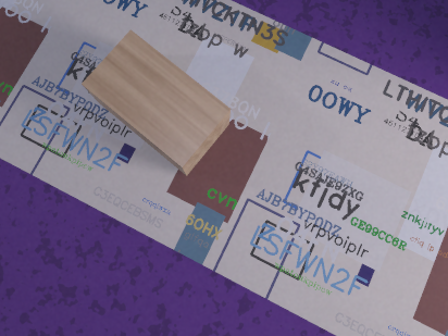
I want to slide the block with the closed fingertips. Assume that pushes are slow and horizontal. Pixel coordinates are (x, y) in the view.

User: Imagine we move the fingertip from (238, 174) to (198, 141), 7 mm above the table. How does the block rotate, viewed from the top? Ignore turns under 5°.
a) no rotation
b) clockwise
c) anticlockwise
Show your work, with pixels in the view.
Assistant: In the view, it goes mostly left.
The center of mass is at (159, 105). Projected to the push's height, it's at (162, 111).
The push's line passes through the center of mass.
Pushing left, through the center of mass, slides it with almost no turn.
Answer: a
